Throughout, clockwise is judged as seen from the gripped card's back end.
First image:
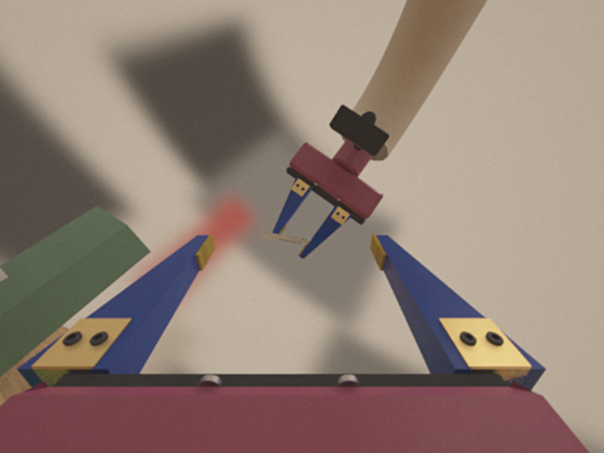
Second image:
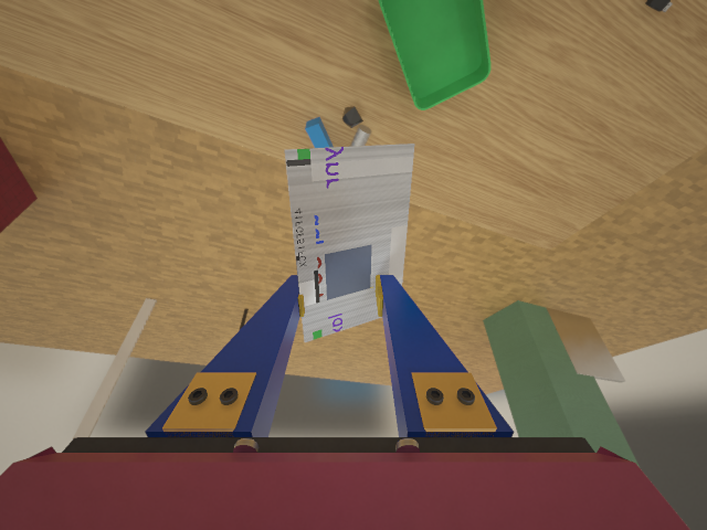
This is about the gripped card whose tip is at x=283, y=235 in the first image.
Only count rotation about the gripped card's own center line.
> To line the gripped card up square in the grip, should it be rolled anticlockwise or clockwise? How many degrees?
26 degrees anticlockwise
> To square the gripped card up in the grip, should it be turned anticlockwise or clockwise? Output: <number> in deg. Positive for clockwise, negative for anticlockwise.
-26
